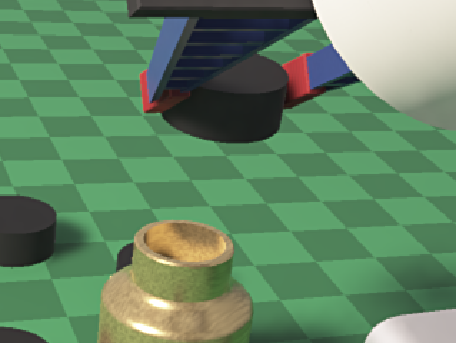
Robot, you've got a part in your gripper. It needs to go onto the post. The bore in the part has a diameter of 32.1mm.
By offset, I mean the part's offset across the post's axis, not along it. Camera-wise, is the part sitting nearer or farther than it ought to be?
farther
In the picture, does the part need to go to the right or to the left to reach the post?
It needs to go to the left.
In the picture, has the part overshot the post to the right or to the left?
It has overshot to the right.
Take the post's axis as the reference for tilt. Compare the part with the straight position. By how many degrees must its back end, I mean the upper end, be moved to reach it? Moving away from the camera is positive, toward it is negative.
+3°
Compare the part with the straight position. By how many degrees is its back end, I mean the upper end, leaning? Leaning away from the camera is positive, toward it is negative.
-3°
